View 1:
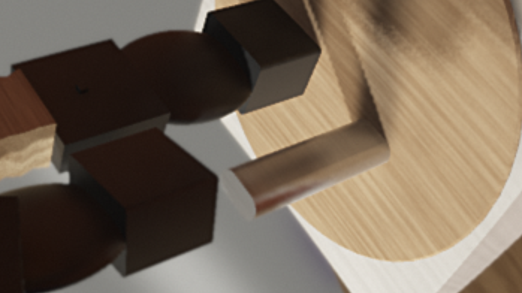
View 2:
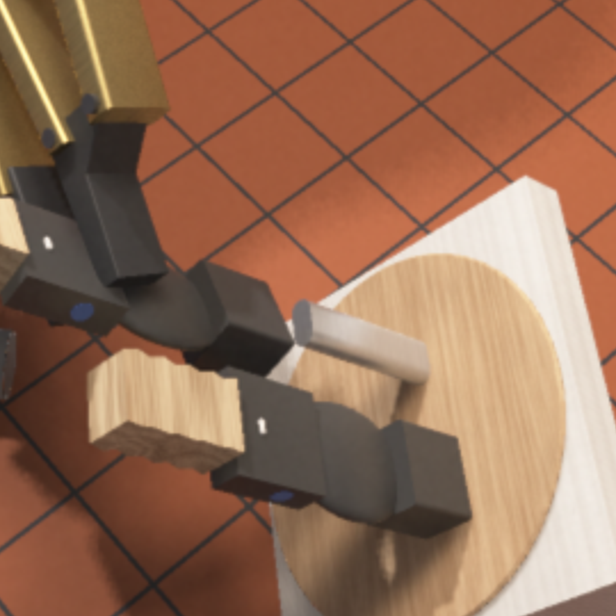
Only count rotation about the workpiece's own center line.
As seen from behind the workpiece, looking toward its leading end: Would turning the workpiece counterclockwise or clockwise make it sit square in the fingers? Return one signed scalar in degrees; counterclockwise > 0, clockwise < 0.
-19
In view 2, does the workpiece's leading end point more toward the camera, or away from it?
away
